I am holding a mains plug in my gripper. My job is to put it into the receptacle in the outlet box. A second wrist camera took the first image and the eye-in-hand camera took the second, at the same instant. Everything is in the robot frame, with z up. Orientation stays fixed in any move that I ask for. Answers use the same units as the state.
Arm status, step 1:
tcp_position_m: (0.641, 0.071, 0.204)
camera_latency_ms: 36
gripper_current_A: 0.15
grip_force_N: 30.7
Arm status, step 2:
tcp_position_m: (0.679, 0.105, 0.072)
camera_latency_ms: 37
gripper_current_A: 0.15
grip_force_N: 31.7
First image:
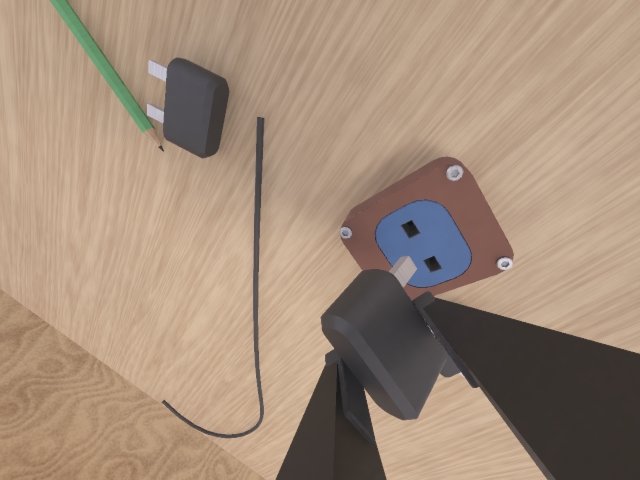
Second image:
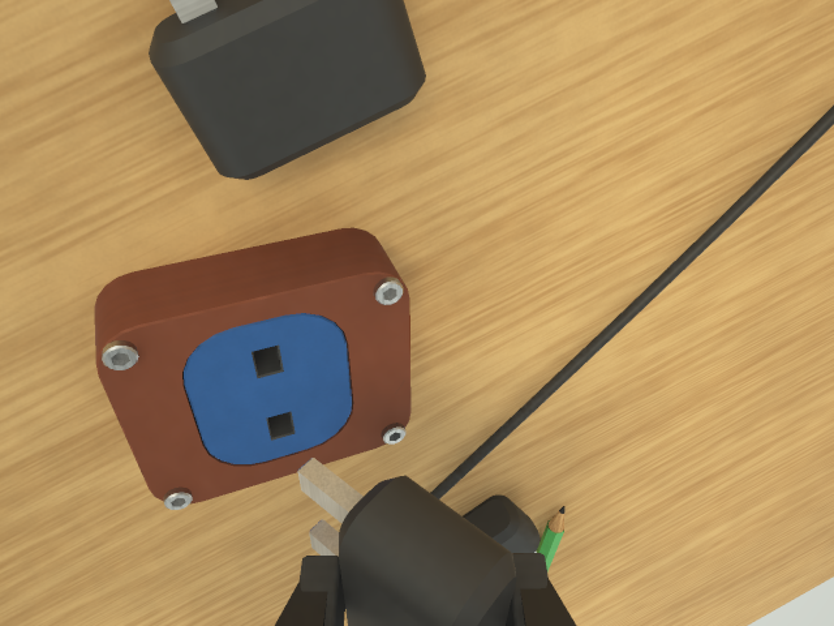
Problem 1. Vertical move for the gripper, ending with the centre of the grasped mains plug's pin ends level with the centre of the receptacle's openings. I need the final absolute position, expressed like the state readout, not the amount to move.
(0.679, 0.105, 0.041)
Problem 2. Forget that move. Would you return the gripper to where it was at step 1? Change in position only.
(-0.038, -0.034, 0.132)
